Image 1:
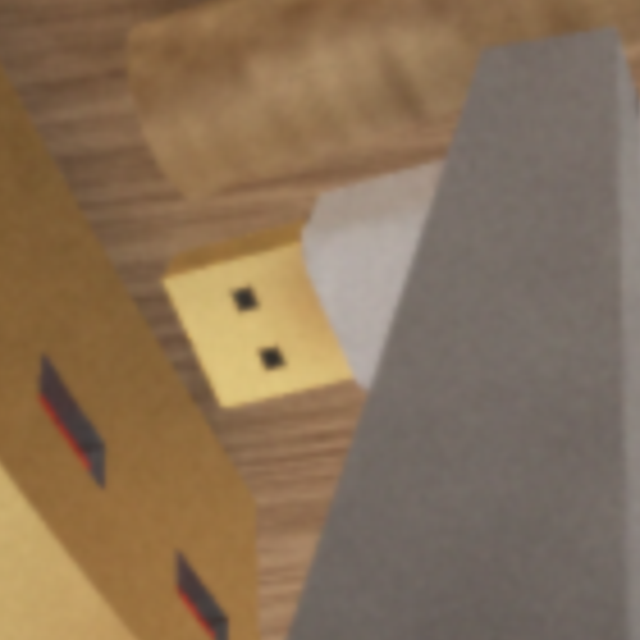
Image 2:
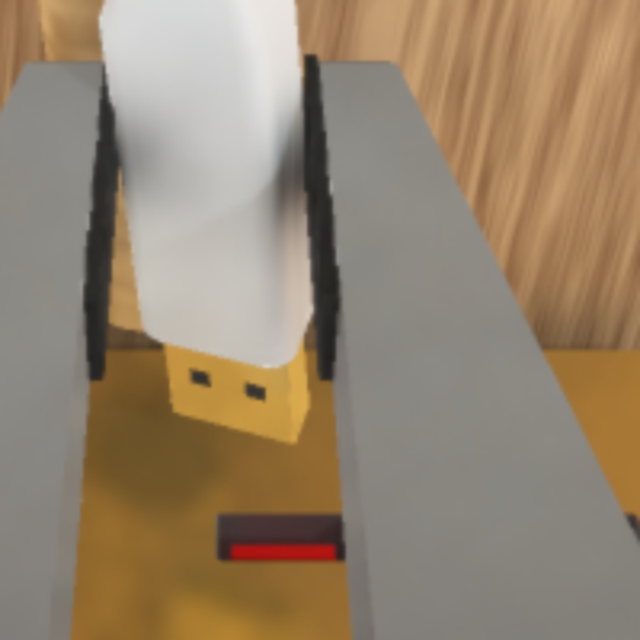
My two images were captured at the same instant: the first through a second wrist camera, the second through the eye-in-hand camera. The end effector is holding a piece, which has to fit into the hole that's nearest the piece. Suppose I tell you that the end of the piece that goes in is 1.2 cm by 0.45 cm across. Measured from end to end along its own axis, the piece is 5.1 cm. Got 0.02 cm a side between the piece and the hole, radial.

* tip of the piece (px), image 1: (197, 331)
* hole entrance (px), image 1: (73, 423)
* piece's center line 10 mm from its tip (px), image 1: (316, 302)
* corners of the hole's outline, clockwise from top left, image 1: (42, 349), (106, 445), (103, 493), (37, 398)
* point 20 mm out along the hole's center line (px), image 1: (313, 372)
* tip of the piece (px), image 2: (240, 409)
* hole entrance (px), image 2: (282, 536)
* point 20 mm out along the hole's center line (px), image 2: (286, 370)
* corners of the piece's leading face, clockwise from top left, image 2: (189, 374), (310, 405), (295, 446), (172, 413)
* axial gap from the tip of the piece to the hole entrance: 12 mm
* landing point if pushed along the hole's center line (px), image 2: (239, 506)
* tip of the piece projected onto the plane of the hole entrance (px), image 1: (55, 361)

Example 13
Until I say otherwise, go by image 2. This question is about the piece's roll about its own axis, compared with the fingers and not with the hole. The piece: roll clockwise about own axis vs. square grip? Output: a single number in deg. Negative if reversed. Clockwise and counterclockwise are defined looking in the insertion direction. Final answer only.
21

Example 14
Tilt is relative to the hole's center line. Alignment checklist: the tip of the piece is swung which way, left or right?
right

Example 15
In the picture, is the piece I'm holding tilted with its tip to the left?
No

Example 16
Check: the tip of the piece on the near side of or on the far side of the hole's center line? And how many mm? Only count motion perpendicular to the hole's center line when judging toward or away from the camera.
3 mm to the far side

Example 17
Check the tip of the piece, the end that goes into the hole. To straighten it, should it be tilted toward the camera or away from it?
Toward the camera

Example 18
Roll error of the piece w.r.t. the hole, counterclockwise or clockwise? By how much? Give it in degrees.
21° clockwise

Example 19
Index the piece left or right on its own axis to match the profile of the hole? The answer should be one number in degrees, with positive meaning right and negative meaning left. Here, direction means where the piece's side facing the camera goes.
21

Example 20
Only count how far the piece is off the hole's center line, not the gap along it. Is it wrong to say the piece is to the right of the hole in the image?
Yes

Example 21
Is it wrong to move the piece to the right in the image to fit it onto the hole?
No
